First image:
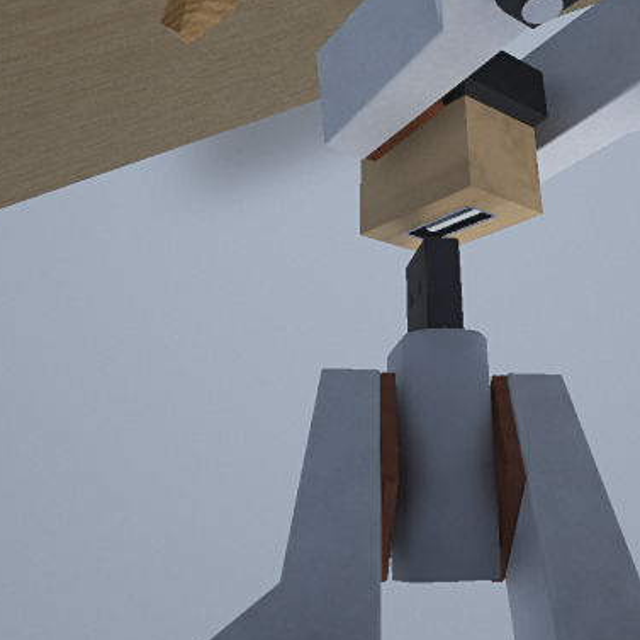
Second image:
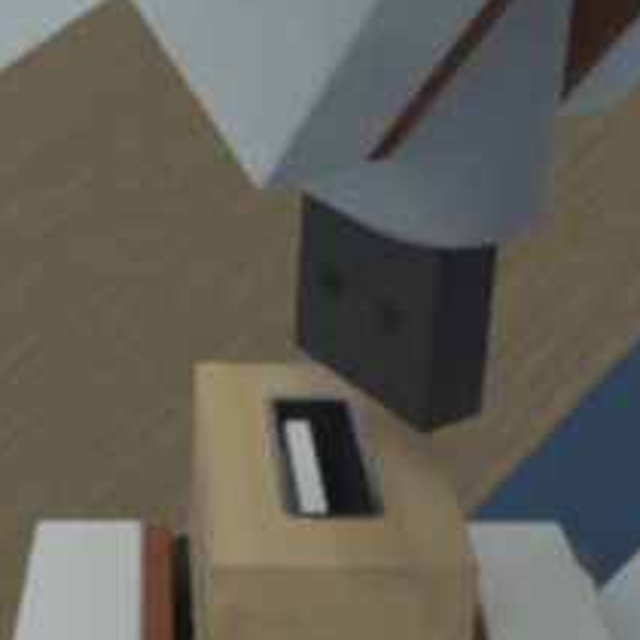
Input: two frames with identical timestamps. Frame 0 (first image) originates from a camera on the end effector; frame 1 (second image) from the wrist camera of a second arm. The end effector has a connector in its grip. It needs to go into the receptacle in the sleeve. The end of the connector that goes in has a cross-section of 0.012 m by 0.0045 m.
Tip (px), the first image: [431, 252]
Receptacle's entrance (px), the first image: [449, 224]
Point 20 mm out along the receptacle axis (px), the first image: [456, 375]
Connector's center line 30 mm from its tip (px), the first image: [440, 505]
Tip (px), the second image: [383, 380]
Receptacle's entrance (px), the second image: [321, 452]
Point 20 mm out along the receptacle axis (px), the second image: [343, 133]
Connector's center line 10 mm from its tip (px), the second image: [395, 222]
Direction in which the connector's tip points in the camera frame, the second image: [-0.03, 0.95, 0.30]
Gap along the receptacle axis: 4.7 mm
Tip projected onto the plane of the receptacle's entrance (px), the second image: [377, 450]
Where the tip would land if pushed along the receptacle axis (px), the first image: [430, 219]

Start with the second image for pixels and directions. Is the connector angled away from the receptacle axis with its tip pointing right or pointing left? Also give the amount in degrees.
0°

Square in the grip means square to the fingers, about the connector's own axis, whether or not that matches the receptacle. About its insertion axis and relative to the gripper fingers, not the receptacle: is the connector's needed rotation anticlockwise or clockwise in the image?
anticlockwise

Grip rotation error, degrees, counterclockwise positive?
-7°

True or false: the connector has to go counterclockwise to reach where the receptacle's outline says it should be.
False.

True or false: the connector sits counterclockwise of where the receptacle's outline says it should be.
True.

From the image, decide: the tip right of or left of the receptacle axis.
Right

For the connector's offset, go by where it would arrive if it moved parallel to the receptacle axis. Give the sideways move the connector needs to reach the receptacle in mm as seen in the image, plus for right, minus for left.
-3.3 mm

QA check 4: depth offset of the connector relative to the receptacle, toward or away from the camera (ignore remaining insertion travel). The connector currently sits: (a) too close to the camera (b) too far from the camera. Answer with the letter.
b

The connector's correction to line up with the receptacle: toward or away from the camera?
Toward

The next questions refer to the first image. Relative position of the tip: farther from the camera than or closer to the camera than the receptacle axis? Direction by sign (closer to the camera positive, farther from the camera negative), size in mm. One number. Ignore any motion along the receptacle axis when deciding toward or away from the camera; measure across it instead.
2.3
